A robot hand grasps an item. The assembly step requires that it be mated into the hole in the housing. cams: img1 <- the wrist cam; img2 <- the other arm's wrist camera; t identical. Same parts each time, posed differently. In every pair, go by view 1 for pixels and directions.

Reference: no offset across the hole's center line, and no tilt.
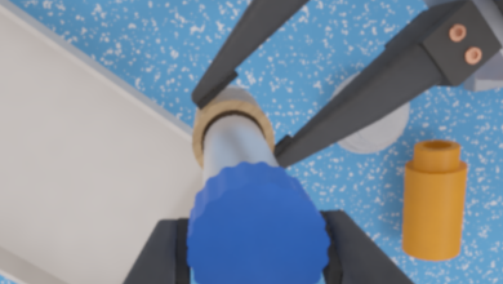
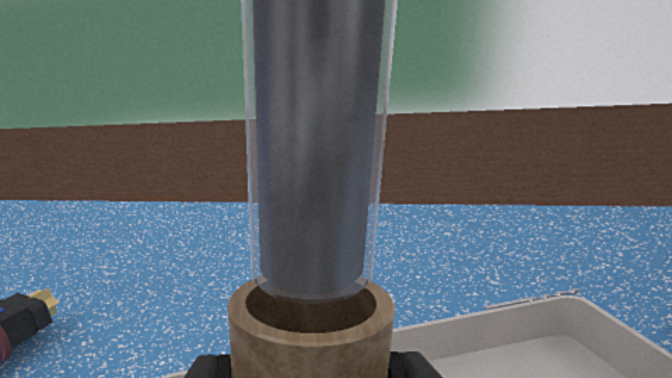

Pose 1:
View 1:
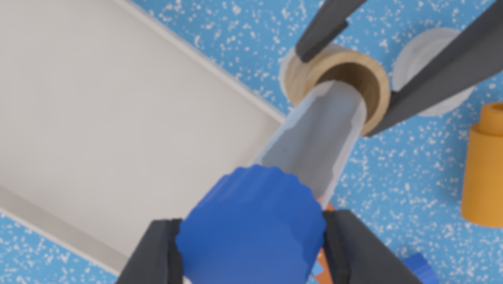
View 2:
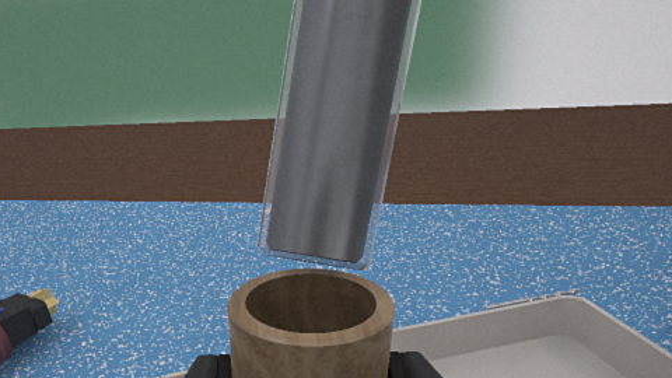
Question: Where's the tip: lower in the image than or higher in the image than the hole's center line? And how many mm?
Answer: lower, 2.9 mm
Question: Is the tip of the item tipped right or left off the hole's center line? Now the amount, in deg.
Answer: right, 23°
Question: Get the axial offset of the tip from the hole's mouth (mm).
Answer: 3.9 mm

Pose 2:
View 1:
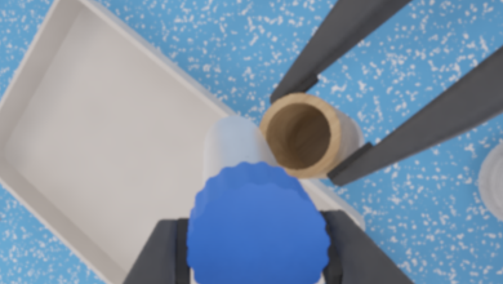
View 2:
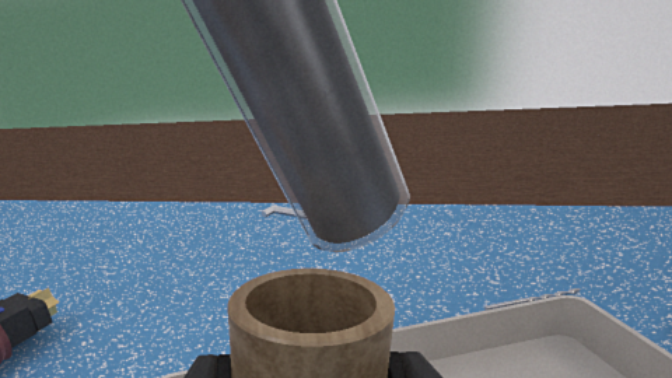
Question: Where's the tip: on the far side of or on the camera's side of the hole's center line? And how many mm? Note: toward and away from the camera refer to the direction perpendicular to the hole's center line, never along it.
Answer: far side, 15.8 mm
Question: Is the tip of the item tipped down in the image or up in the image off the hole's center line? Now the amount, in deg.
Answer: up, 10°
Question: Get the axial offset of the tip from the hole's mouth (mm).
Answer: 6.7 mm

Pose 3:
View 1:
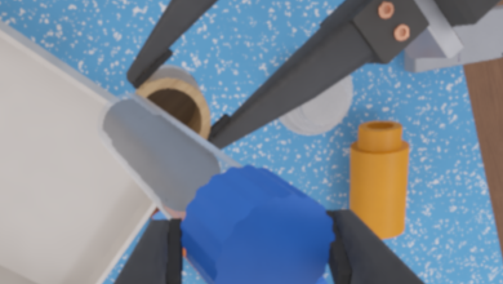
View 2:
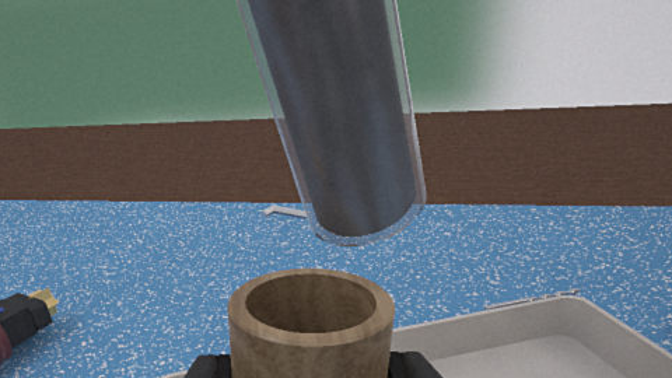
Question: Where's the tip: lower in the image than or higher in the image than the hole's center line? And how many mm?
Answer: higher, 1.4 mm
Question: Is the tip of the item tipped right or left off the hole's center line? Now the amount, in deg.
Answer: left, 21°
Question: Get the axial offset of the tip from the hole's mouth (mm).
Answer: 10.1 mm
